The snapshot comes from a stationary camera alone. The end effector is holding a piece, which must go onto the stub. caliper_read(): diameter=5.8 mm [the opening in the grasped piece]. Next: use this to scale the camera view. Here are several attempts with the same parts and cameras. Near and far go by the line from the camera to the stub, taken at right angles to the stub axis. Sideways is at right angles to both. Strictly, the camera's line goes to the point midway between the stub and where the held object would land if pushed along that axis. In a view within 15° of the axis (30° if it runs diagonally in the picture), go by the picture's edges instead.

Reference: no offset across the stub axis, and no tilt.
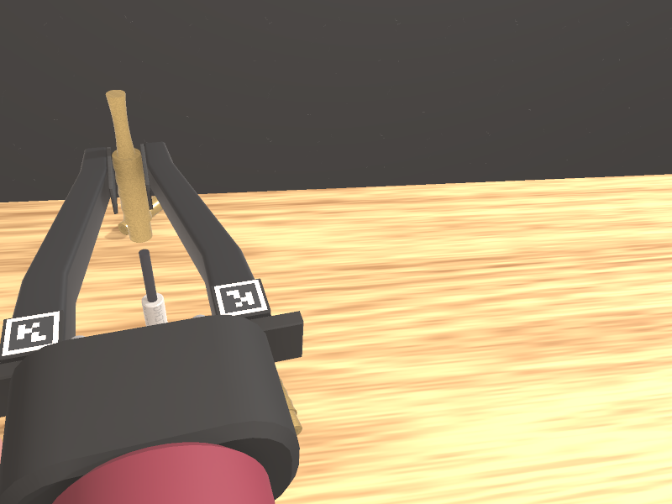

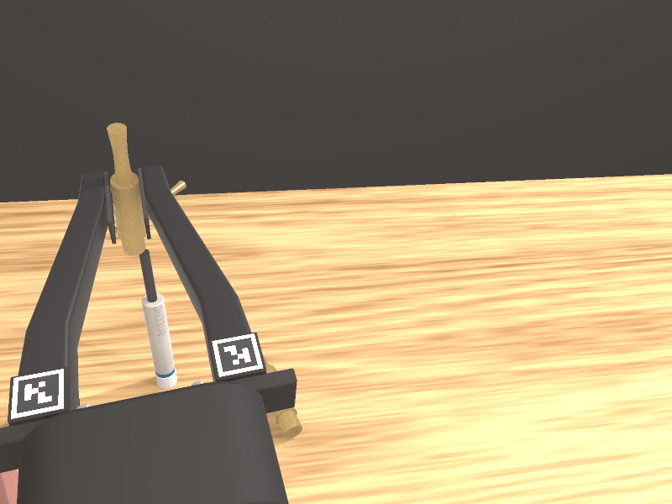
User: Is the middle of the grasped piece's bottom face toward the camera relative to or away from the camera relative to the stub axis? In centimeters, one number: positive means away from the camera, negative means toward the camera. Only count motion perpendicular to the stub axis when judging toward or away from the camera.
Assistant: 0.3
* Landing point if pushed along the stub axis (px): (134, 249)

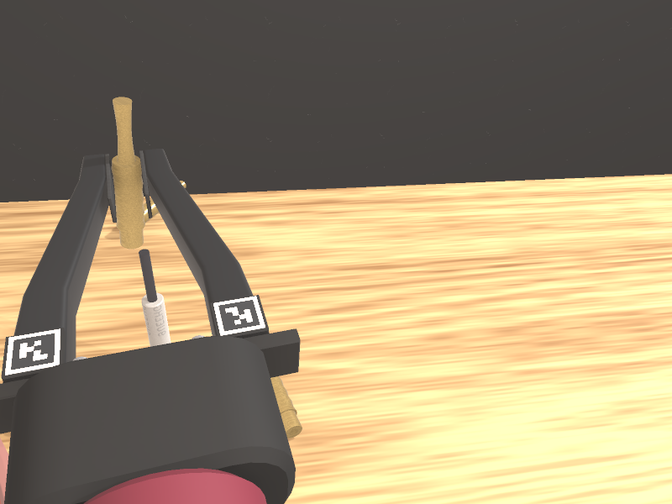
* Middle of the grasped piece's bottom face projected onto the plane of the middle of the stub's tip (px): (134, 253)

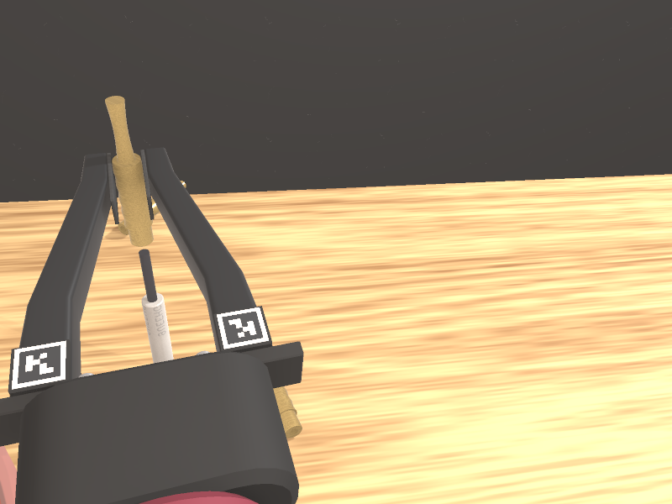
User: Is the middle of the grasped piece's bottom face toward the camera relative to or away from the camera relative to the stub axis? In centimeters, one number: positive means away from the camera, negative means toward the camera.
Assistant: -0.1
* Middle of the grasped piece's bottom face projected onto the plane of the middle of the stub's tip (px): (144, 253)

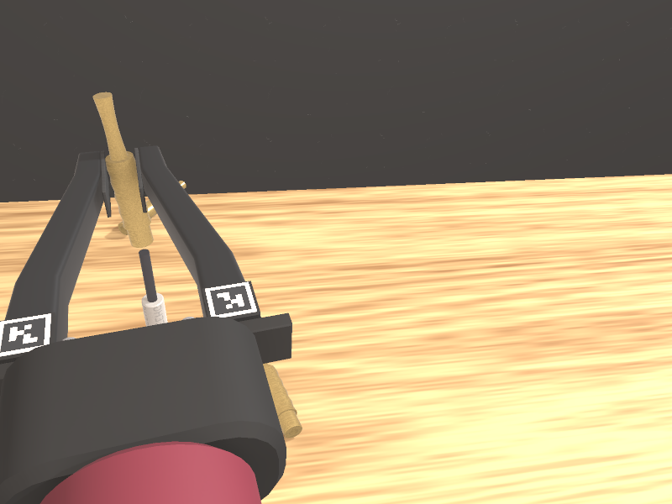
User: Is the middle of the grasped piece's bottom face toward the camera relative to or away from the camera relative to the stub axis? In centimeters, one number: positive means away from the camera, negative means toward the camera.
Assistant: -0.1
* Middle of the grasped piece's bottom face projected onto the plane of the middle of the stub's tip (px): (144, 254)

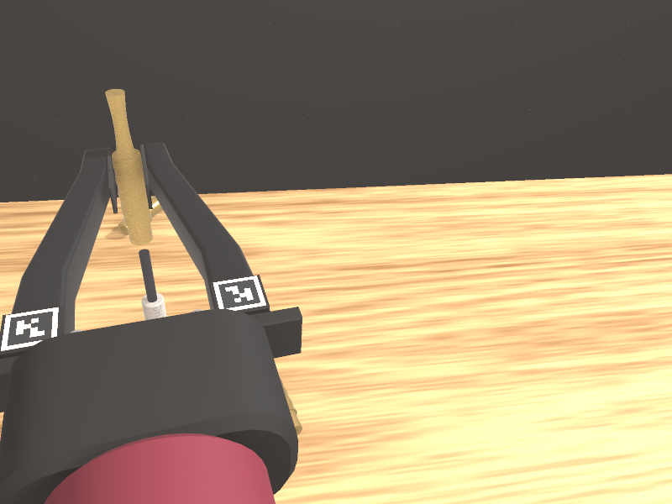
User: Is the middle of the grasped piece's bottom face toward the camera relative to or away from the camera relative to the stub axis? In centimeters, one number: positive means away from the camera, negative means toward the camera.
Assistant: -0.2
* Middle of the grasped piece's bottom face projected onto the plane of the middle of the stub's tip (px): (144, 254)

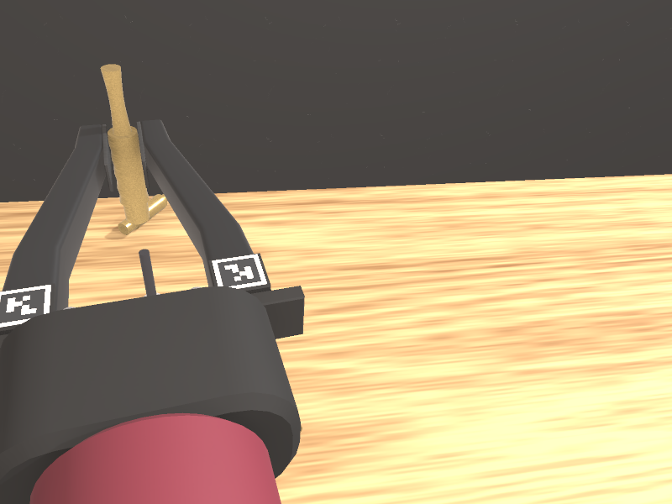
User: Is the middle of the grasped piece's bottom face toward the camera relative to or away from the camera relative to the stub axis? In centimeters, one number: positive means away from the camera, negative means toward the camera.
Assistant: 0.0
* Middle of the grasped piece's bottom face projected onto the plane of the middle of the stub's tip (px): (144, 252)

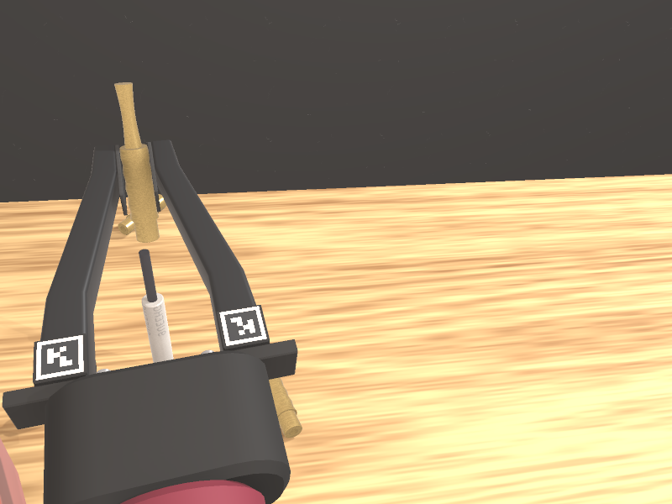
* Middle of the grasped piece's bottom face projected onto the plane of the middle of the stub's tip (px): (150, 251)
